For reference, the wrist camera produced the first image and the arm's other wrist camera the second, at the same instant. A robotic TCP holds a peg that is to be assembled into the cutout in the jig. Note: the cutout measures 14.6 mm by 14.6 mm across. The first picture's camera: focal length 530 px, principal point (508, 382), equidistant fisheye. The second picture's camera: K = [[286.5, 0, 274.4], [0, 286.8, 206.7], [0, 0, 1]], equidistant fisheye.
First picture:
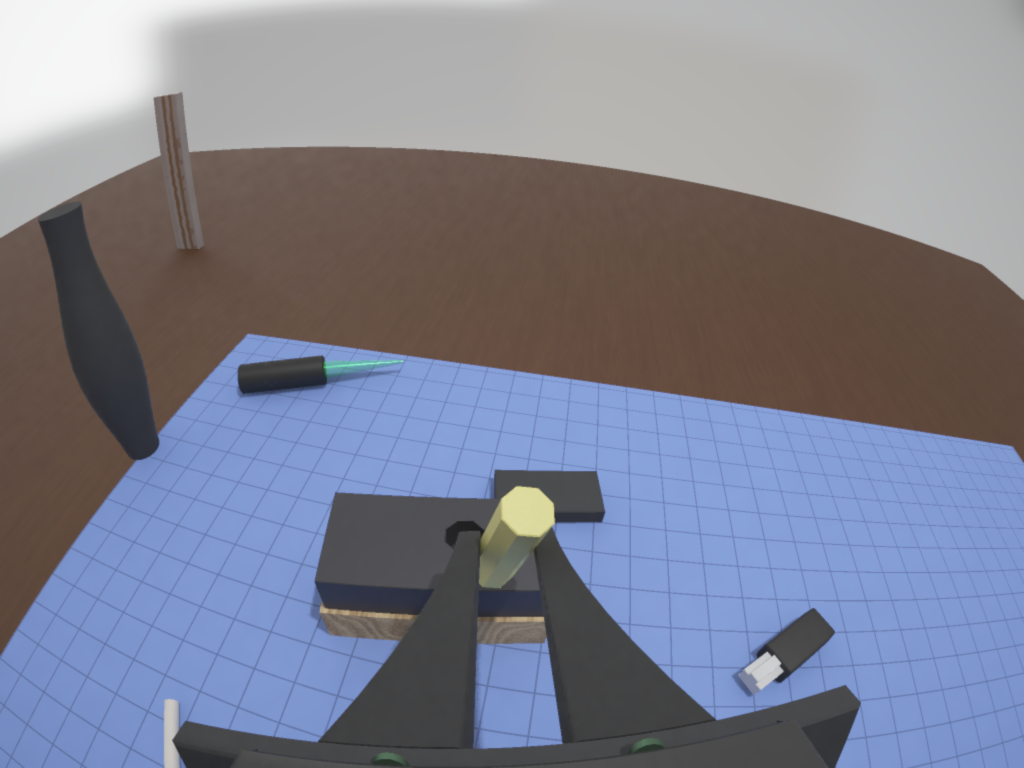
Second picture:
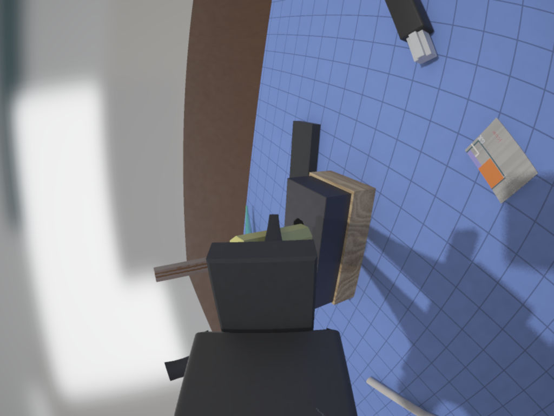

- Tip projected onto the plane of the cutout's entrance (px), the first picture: (489, 589)
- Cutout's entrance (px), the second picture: (298, 229)
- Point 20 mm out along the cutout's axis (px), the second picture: (272, 235)
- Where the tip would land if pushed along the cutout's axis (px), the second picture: (321, 231)
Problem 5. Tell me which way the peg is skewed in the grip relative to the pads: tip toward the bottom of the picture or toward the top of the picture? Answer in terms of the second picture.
Down
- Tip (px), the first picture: (491, 568)
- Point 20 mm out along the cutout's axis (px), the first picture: (465, 501)
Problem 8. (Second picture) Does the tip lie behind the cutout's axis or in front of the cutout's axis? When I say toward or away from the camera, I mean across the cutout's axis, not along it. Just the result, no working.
In front
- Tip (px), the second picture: (302, 236)
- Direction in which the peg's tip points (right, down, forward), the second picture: [0.70, -0.08, 0.71]
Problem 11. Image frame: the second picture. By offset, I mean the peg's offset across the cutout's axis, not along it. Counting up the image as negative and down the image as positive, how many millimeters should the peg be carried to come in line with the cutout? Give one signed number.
-4.7 mm
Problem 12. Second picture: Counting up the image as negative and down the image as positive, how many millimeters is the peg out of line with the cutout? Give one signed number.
+4.7 mm
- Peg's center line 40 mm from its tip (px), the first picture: (521, 522)
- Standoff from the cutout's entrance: 13.9 mm
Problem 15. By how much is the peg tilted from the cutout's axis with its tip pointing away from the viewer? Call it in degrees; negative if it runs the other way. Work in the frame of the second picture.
17.1
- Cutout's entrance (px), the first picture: (465, 535)
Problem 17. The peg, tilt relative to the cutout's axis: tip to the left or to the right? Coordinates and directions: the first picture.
Left
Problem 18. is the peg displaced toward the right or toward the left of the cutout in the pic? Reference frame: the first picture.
toward the right
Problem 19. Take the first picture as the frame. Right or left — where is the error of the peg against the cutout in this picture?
Right
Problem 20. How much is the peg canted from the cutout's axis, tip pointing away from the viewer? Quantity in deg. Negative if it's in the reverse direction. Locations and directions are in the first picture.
14.5
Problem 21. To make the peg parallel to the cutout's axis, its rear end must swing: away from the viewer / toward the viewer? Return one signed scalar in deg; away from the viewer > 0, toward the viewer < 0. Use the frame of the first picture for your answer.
14.5
